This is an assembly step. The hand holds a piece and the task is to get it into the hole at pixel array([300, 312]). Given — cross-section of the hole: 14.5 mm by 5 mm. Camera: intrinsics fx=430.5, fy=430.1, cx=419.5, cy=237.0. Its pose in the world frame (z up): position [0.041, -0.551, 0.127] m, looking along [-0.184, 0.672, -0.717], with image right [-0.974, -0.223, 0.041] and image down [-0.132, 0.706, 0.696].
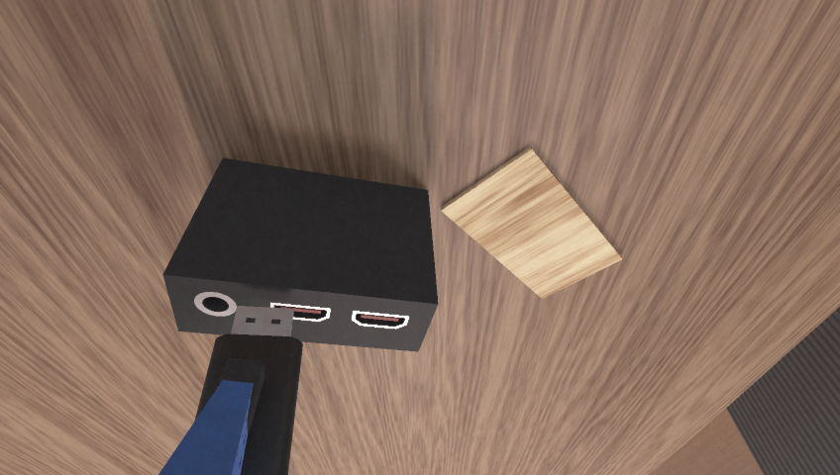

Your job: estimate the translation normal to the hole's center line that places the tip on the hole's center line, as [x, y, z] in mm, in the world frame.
[-8.3, 5.7, 0.0]
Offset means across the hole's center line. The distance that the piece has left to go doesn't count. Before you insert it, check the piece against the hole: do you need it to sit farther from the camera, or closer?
Farther
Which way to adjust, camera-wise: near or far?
Far.
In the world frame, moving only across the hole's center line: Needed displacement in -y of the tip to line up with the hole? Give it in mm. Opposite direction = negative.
-5.7
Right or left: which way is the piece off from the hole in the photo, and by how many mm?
Left, 8.9 mm
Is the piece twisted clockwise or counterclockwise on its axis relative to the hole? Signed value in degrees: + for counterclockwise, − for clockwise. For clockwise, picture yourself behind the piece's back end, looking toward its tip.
0
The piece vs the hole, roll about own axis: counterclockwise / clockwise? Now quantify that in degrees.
0°
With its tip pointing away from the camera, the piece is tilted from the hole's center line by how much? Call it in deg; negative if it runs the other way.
-5
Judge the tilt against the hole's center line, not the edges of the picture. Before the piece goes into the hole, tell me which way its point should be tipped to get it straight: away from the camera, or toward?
Away
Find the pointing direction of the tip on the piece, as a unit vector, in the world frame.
[0.05, -0.09, -0.99]
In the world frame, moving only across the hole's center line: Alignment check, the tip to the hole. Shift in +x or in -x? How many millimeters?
8.3 mm -x
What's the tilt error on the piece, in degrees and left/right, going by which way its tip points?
3° left
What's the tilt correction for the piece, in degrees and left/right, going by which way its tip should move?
3° right
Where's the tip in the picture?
x=266, y=310
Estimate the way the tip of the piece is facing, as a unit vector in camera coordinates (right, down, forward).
[-0.07, -0.77, 0.64]
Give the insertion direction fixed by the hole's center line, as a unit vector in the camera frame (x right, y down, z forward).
[-0.04, -0.70, 0.72]
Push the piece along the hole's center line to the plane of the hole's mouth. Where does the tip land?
x=269, y=297
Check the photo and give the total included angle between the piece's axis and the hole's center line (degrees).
6
